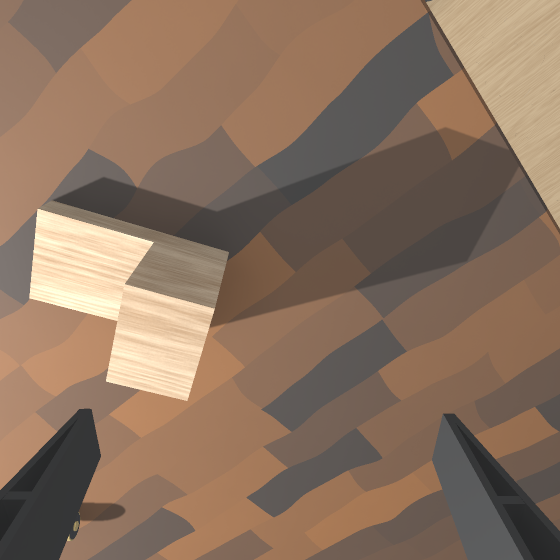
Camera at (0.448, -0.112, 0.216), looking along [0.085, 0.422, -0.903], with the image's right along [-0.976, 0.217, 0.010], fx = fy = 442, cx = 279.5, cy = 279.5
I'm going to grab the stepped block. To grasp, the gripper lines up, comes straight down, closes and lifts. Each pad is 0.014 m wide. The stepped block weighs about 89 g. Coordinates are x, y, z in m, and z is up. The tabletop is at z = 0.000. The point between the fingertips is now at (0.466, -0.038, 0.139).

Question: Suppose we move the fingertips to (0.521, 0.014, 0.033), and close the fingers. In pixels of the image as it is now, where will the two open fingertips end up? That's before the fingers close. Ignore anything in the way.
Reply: (112, 371) and (267, 373)

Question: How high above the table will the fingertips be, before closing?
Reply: 0.033 m

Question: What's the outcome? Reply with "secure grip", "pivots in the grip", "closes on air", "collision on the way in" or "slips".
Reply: slips

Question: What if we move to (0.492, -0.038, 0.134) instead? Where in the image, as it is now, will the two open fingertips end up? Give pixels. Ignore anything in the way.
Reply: (3, 436) and (325, 440)

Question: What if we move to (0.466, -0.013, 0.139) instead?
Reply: (135, 506) and (443, 508)
